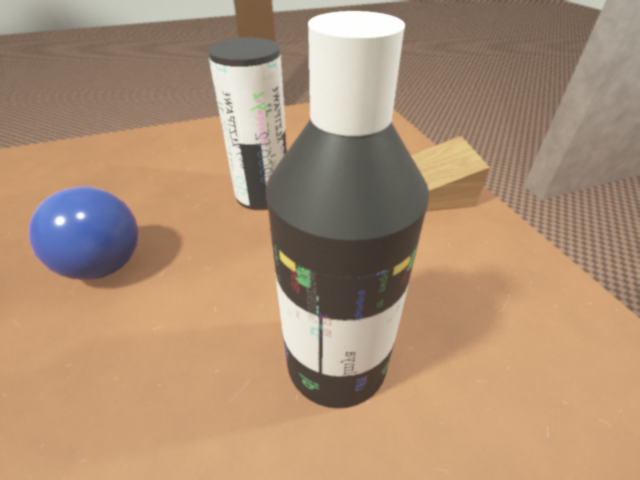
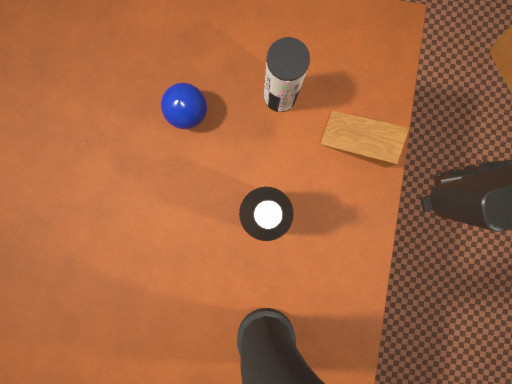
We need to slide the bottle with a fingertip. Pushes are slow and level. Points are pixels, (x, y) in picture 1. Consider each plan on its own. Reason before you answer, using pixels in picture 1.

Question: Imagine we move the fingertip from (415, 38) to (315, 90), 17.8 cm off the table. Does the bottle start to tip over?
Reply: Center of mass: (341, 277)
The push is 17.8 cm up, and the edge of the base is 3.2 cm past the center of mass.
Tipping takes table friction over about 0.2, and most tables have more.
Answer: Yes

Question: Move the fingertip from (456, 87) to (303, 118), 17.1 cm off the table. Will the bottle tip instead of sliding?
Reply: Center of mass: (341, 277)
The push is 17.1 cm up, and the edge of the base is 3.2 cm past the center of mass.
Tipping takes table friction over about 0.2, and most tables have more.
Answer: Yes.
